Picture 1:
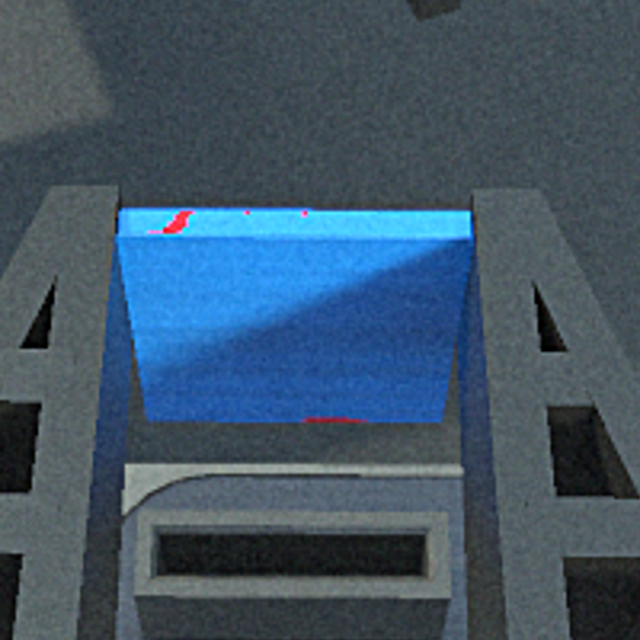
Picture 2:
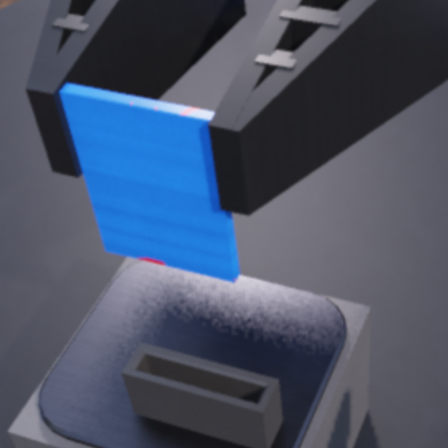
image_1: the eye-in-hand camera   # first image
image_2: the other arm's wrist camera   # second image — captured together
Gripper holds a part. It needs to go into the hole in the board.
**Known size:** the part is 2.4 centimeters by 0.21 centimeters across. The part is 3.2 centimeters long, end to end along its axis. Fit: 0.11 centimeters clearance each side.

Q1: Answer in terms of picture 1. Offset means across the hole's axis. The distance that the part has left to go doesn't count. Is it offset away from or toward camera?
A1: Away
